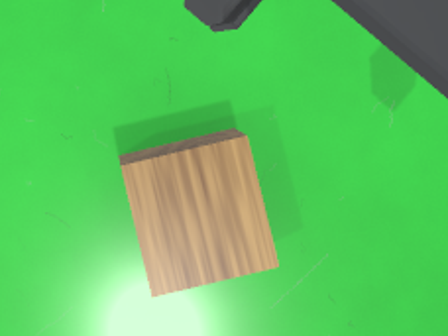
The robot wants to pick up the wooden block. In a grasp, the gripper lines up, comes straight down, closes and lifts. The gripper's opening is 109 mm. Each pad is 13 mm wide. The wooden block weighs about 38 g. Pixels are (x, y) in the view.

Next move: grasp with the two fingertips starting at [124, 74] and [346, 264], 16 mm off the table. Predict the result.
It slips out as the fingers close.
